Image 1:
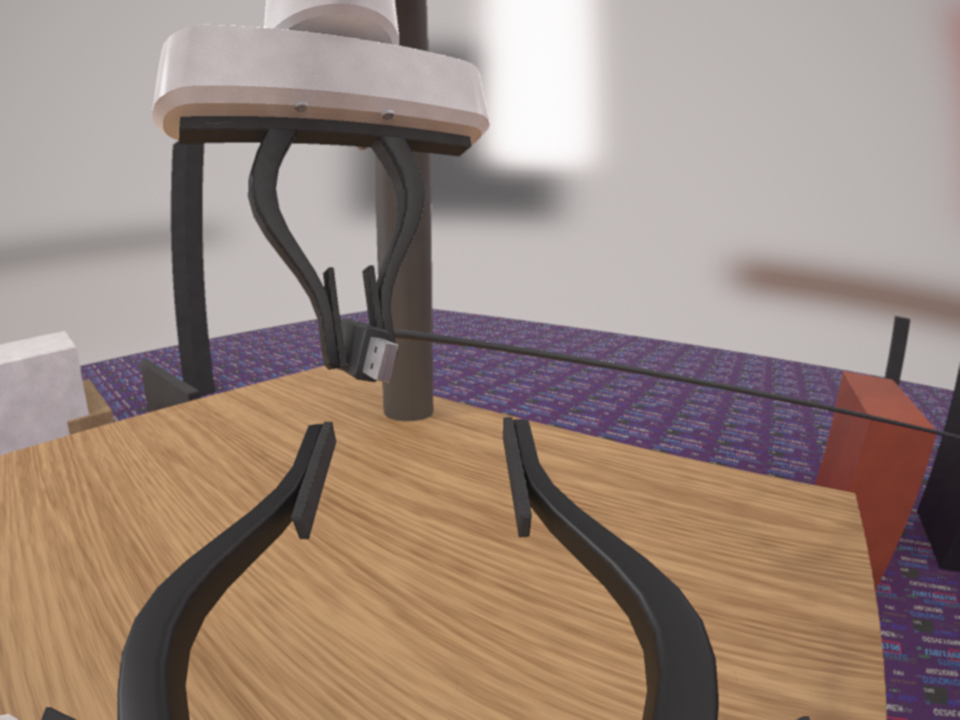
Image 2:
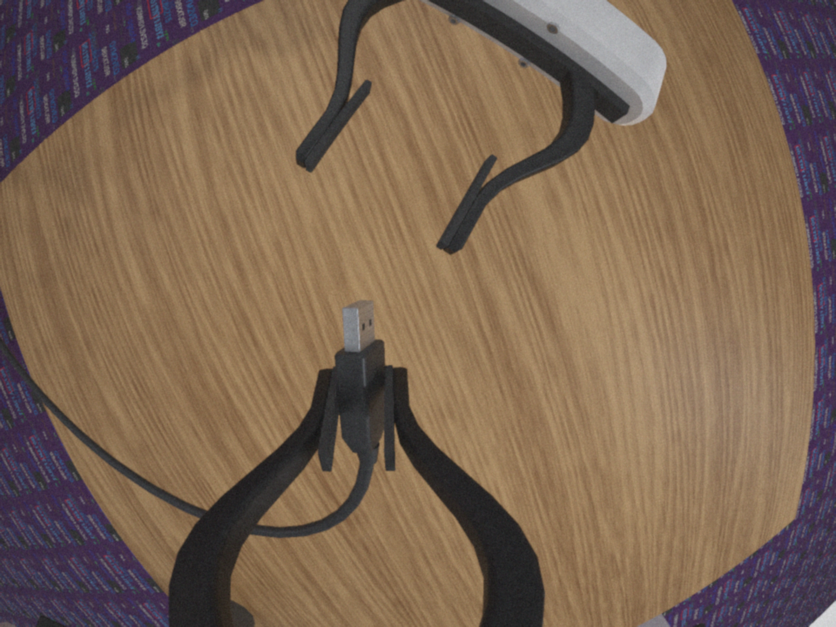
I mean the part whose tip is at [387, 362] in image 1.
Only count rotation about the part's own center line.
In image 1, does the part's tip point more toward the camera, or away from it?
Toward
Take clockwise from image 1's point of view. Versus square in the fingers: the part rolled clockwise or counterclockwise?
Clockwise
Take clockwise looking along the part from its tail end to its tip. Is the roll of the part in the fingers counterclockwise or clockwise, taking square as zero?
Counterclockwise
